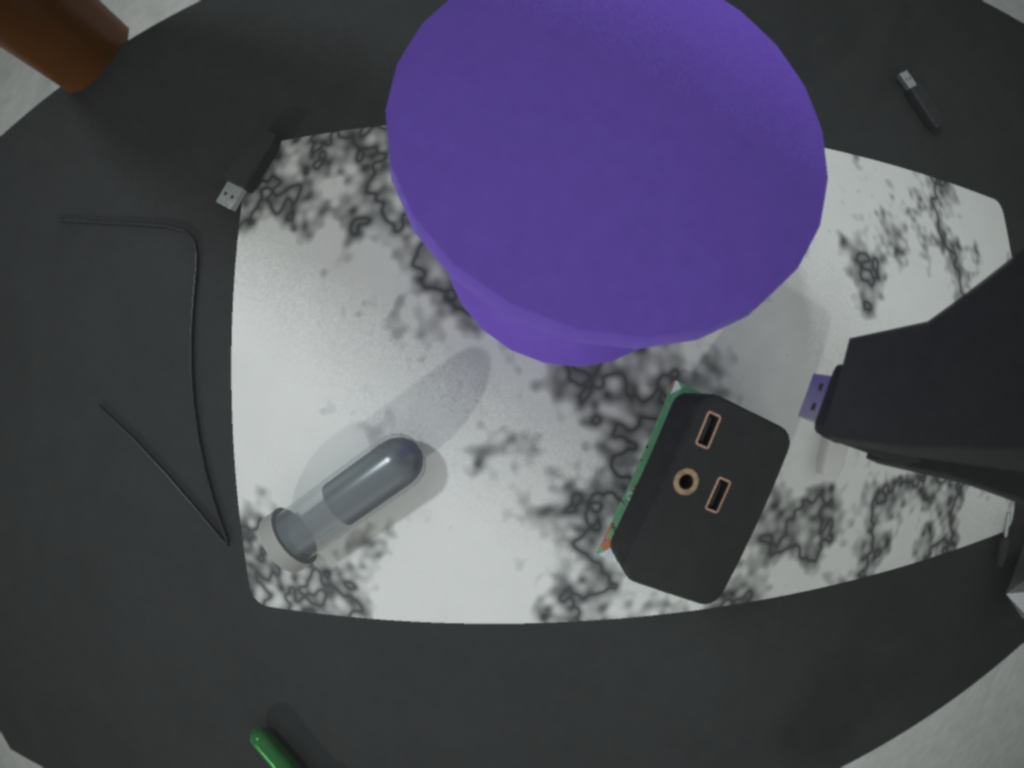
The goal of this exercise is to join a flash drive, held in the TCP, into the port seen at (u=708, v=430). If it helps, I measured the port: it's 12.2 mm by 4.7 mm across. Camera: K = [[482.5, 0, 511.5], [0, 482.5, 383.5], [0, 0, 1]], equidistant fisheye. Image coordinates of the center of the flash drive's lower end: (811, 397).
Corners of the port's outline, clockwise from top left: (709, 412), (719, 417), (707, 447), (696, 442)
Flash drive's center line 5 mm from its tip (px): (821, 399)
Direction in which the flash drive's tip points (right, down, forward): [0.01, -0.09, 1.00]
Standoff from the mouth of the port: 60 mm
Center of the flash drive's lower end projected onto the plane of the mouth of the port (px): (721, 393)
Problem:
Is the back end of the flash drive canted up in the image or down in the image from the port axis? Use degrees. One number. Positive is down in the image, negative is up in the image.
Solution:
+5
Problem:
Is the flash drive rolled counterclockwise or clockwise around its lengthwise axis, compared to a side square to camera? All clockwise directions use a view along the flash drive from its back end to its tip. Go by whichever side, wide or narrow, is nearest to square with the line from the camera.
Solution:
Clockwise
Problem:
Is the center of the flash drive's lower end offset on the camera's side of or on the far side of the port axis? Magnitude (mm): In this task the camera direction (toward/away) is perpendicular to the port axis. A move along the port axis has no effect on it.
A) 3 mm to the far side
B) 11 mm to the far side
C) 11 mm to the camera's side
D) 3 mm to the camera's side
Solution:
A
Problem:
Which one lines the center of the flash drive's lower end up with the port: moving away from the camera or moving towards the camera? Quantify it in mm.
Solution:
3 mm towards
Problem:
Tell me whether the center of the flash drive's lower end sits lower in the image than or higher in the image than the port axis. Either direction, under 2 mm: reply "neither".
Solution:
Higher
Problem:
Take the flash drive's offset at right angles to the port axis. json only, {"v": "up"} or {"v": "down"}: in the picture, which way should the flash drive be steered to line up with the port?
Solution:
{"v": "down"}
